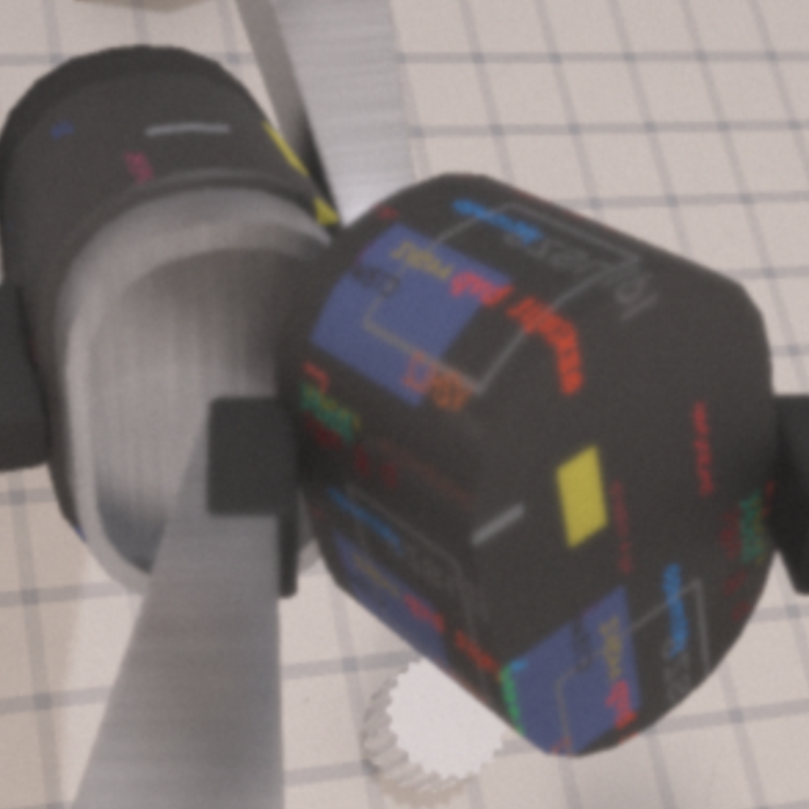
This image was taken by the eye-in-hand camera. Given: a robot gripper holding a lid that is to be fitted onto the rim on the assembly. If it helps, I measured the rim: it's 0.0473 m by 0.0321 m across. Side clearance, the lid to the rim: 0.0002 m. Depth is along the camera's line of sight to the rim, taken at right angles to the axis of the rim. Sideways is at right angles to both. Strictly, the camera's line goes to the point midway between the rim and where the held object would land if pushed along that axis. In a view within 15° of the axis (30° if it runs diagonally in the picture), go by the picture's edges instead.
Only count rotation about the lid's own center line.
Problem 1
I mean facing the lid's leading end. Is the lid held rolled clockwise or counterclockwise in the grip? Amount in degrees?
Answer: clockwise, 16.0°

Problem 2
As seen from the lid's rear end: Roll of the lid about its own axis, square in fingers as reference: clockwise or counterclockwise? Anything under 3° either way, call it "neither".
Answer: counterclockwise

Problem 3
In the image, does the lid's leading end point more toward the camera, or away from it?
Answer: away

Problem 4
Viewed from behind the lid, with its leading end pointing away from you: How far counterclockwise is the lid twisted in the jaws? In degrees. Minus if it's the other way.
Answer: 16.0

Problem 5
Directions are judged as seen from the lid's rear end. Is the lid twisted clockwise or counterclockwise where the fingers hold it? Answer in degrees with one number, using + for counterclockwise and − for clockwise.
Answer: 16.0
